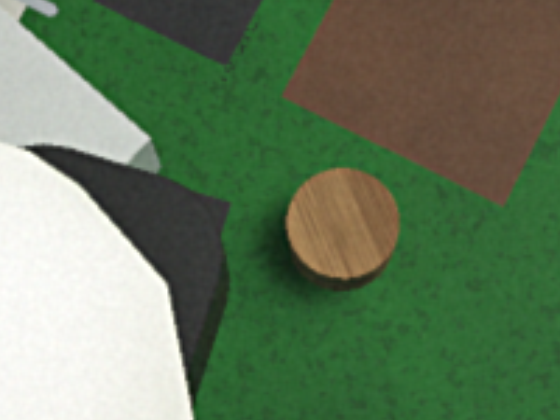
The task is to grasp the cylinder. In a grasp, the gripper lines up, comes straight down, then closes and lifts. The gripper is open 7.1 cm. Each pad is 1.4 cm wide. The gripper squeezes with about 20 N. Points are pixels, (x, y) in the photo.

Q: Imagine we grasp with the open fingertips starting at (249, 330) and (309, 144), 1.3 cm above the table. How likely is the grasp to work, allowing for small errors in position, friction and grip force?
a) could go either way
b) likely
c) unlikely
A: c
